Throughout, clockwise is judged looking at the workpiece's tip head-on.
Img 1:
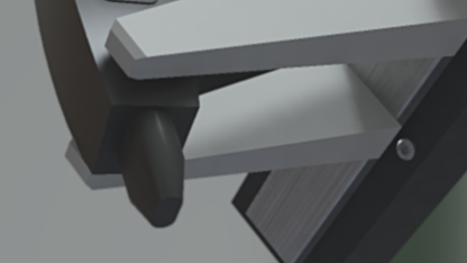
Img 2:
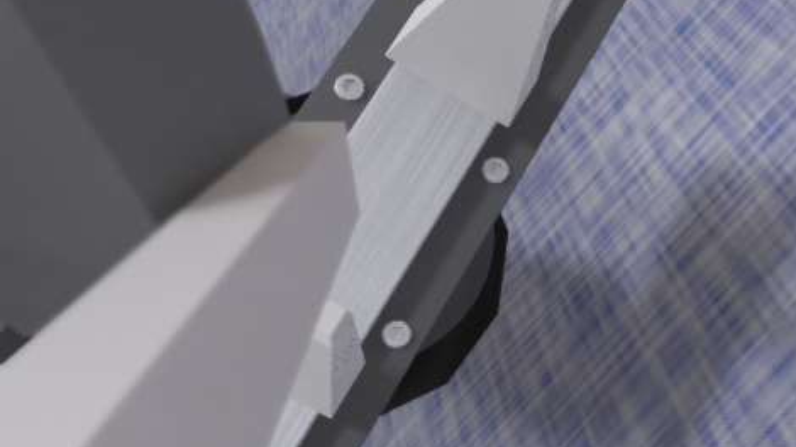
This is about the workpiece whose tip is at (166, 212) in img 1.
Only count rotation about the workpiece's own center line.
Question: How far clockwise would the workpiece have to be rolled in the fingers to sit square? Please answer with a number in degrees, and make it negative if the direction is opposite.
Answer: 6

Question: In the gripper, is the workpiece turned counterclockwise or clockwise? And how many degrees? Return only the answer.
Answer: 6° counterclockwise

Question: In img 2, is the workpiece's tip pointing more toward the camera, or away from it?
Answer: Away
